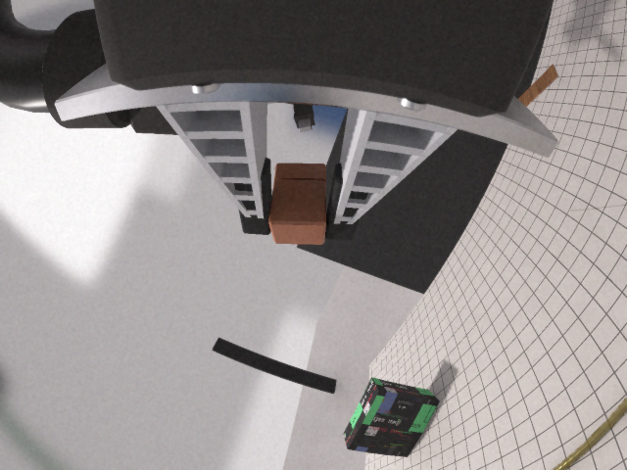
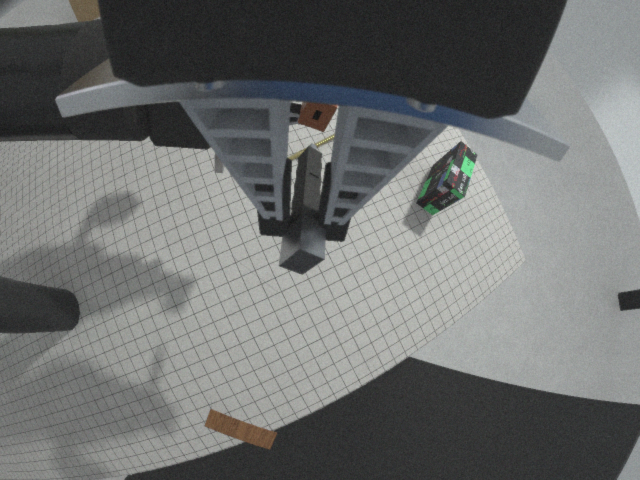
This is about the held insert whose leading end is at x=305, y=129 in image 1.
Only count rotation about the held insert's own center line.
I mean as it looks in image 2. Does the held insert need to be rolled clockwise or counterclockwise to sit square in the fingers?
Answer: Counterclockwise
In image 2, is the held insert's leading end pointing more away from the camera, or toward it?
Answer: Away
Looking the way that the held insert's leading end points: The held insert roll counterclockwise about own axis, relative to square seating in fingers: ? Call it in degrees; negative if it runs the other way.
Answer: -30.3
